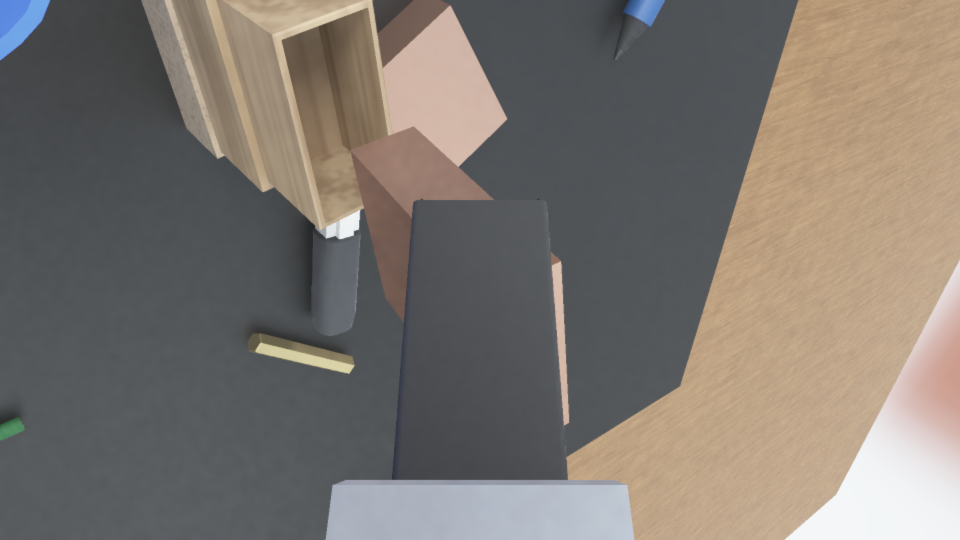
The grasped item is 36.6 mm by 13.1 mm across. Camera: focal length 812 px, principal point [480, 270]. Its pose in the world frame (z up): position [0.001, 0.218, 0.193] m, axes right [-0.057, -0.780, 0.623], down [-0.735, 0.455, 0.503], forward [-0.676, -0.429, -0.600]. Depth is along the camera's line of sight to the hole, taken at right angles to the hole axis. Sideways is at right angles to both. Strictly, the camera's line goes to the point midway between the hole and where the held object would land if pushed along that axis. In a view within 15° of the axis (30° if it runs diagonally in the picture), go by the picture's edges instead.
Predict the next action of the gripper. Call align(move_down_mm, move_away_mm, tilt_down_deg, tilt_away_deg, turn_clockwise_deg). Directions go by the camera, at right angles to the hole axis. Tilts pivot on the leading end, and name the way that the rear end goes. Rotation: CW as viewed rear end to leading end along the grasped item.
align(-8.2, -12.6, -5, 8, 1)

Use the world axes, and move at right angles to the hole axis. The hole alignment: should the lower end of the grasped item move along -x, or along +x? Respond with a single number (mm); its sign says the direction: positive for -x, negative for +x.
-15.1

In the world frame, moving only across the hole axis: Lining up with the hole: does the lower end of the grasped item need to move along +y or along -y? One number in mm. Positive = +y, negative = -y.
0.1

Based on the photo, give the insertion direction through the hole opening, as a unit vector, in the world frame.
[0.00, 0.00, -1.00]

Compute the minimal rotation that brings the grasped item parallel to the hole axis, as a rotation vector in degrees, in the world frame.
[9, -3, 0]

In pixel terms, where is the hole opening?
[345, 122]

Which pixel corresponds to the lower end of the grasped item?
[398, 217]

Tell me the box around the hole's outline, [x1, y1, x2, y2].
[281, 7, 396, 223]

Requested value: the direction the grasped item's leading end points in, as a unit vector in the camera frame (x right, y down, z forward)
[-0.49, -0.52, 0.70]

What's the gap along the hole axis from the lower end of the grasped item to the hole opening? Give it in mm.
15.4 mm

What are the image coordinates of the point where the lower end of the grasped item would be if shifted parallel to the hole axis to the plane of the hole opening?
[357, 183]

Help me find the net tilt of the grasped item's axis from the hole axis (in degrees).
9 degrees
